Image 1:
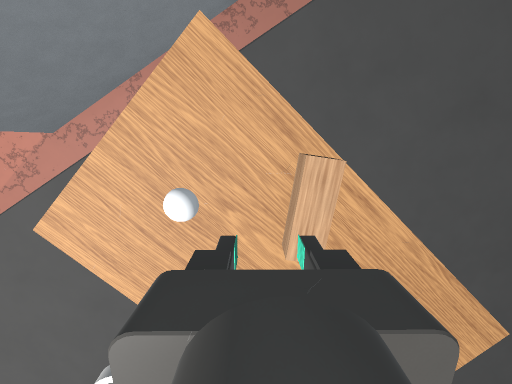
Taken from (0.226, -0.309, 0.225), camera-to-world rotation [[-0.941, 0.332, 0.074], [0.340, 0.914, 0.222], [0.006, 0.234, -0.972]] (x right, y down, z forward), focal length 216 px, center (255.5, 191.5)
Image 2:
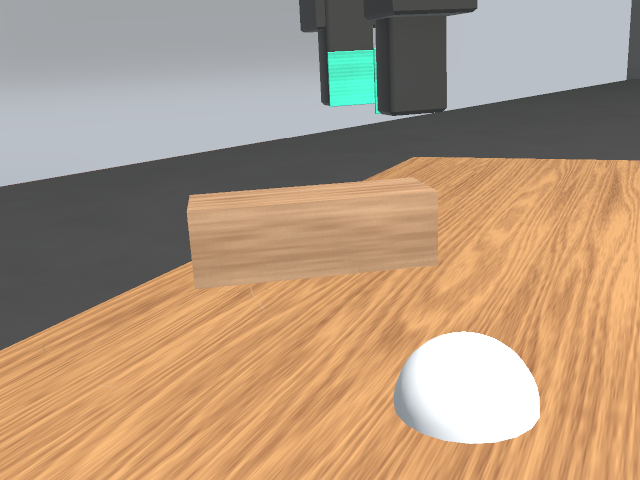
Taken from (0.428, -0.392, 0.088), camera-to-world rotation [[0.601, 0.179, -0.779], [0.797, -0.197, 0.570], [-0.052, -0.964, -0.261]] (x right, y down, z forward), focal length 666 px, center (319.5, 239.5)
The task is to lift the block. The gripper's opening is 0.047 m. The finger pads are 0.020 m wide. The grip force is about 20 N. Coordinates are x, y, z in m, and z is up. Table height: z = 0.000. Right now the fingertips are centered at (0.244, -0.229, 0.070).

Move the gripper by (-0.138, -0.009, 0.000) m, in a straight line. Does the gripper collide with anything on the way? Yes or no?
No

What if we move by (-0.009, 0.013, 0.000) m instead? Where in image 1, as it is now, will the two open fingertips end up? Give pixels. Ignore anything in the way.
(254, 257) and (313, 256)

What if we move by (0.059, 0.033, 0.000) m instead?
(185, 302) and (242, 302)
